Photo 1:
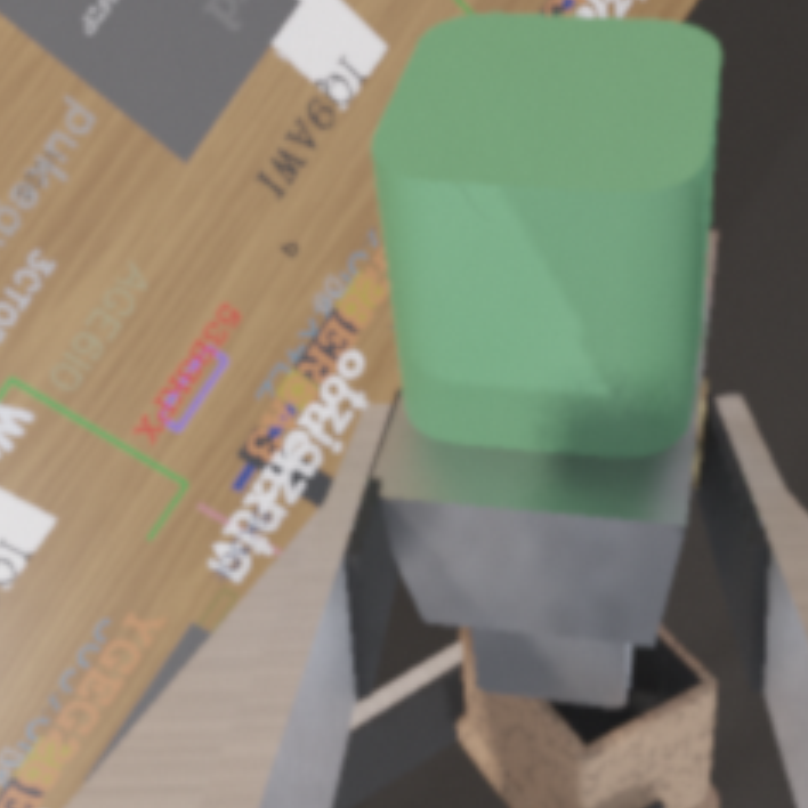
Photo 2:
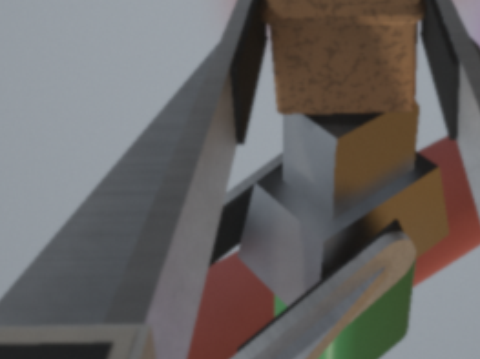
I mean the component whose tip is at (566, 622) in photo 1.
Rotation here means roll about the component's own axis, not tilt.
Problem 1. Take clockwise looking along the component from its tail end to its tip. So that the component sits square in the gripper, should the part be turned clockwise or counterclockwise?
Counterclockwise
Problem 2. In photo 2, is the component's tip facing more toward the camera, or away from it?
Toward
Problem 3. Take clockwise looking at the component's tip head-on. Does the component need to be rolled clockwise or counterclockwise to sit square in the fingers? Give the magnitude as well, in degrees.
10° clockwise
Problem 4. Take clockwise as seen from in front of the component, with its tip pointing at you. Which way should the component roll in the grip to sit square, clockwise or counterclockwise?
Clockwise
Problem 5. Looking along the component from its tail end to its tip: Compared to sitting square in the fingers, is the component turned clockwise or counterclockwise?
Clockwise
